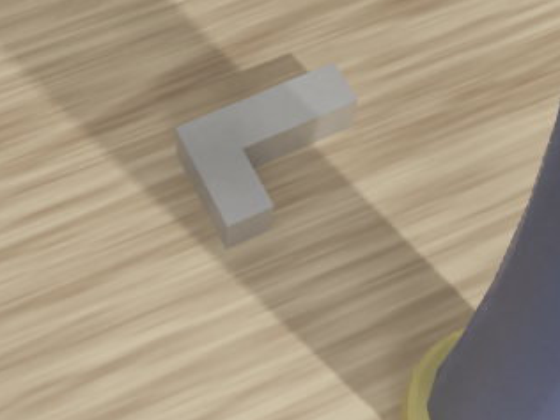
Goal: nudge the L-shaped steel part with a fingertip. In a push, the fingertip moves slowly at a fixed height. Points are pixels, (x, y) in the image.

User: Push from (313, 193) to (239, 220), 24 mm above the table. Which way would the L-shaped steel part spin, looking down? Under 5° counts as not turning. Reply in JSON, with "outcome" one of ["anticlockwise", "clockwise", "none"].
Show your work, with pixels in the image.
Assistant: In the image, it goes mostly left.
The center of mass is at (257, 146). Projected to the push's height, it's at (257, 139).
The push's line passes below the center of mass.
Pushing left, below the center of mass, turns it clockwise.
Answer: {"outcome": "clockwise"}
